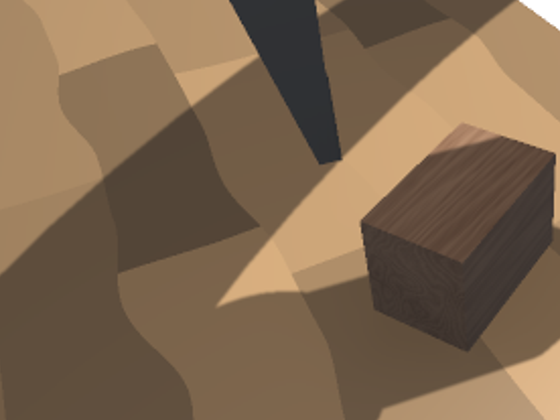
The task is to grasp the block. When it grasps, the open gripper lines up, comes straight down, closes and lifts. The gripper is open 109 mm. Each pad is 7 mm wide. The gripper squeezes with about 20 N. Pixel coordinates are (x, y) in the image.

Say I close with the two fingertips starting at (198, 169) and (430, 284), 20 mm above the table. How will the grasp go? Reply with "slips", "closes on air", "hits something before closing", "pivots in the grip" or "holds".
hits something before closing
